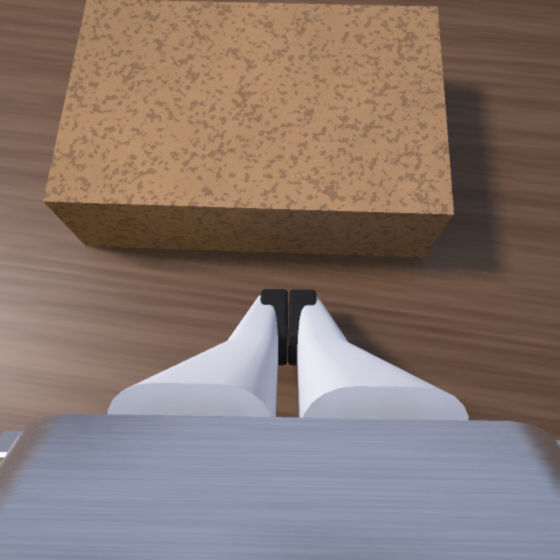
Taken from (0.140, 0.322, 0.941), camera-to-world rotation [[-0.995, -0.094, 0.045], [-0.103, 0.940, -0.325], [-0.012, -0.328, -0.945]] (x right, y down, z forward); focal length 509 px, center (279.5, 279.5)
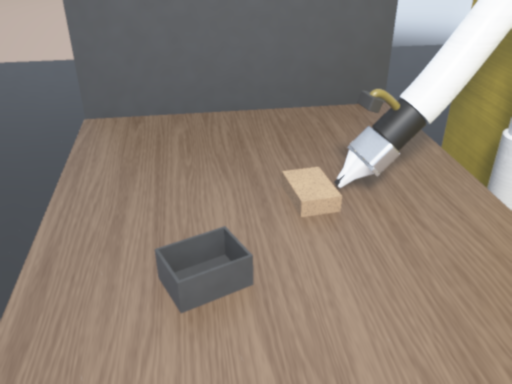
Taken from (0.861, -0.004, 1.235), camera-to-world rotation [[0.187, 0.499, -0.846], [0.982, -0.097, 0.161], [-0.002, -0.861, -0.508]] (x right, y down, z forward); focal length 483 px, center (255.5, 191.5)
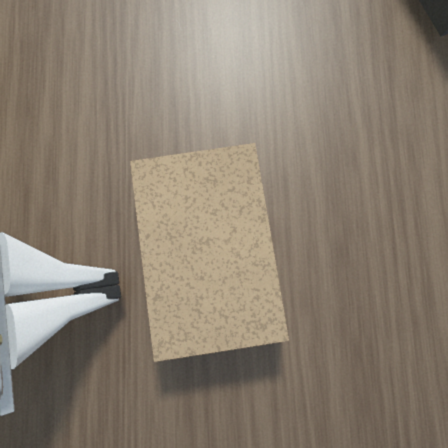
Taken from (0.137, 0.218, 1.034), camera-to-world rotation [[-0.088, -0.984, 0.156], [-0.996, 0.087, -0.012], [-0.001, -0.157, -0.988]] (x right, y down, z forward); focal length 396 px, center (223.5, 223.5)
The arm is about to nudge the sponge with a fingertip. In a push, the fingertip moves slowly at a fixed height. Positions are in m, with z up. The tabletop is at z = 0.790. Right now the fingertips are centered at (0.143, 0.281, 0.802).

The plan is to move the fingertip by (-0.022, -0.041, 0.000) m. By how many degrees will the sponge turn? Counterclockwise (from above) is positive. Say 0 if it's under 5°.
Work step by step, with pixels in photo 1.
The push goes from (288, 303) to (370, 182).
In photo 1, it goes mostly up.
The center of mass is at (257, 129). Projected to the push's height, it's at (257, 136).
The push's line passes right of the center of mass.
Pushing up, right of the center of mass, turns it counterclockwise.
Answer: 20

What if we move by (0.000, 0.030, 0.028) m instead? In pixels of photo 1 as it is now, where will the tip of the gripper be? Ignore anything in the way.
(275, 397)

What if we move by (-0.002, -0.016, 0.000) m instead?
(299, 253)
